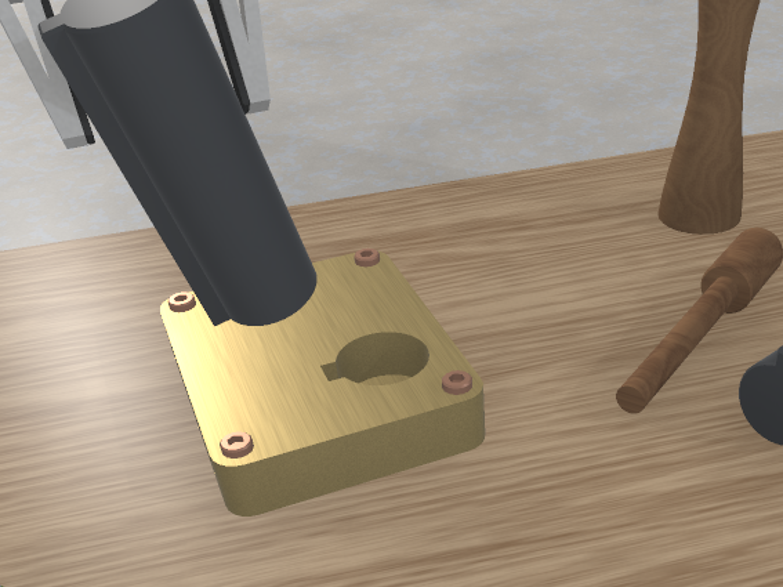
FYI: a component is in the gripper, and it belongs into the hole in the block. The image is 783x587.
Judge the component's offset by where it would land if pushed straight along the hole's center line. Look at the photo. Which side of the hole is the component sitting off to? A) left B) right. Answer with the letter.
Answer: A
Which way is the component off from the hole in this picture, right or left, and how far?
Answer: Left, 20 mm
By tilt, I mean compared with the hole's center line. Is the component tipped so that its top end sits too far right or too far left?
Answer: left
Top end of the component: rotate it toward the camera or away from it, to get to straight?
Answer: Away
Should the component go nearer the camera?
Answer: No
